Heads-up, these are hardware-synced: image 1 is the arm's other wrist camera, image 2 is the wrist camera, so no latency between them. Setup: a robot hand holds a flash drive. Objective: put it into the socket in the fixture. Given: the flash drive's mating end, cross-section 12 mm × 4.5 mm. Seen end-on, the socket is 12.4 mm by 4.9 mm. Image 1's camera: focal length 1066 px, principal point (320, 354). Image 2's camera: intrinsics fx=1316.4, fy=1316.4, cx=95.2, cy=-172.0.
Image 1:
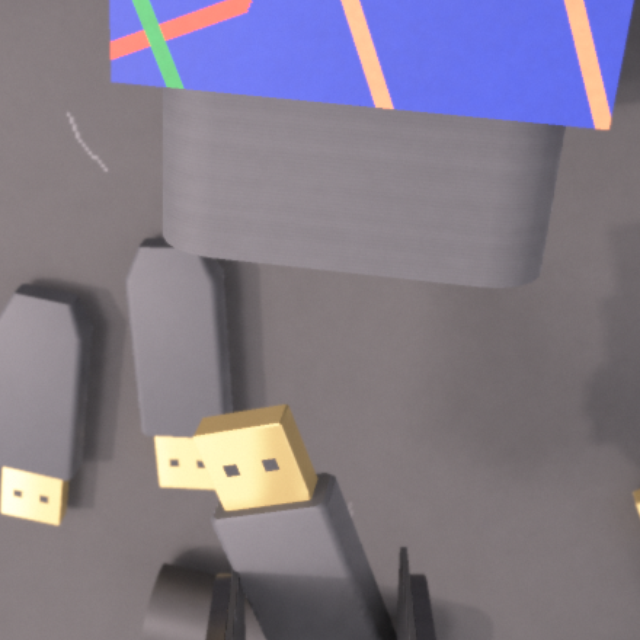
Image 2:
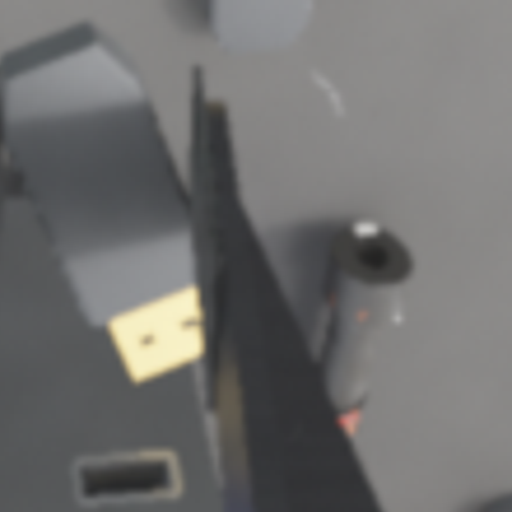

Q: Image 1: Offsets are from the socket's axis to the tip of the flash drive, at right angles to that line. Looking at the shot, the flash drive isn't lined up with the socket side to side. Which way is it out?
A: Left
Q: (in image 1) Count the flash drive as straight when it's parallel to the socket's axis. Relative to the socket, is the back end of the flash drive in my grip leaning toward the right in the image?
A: Yes
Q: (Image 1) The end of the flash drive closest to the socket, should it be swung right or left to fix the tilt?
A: It should be swung right.
